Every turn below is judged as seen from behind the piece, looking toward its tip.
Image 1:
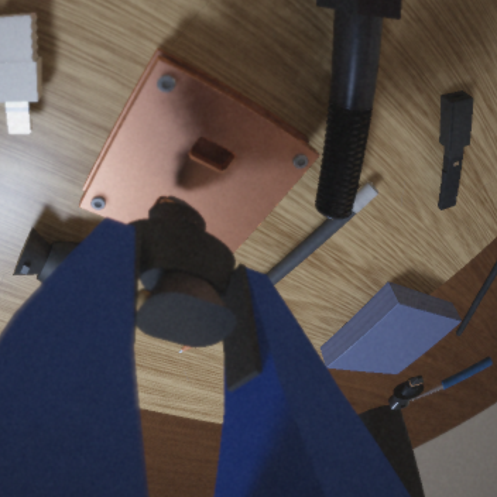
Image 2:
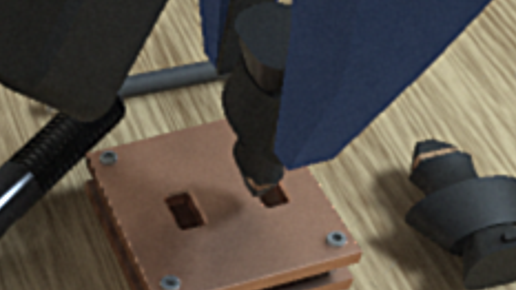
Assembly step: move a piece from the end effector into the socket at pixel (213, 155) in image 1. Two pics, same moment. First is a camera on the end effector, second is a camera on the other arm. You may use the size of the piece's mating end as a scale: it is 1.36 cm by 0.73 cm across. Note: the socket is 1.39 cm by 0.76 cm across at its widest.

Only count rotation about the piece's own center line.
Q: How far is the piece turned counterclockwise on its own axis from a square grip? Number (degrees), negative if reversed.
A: 0
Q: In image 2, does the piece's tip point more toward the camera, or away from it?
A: Away
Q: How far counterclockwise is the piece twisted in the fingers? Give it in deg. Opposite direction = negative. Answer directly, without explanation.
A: 0
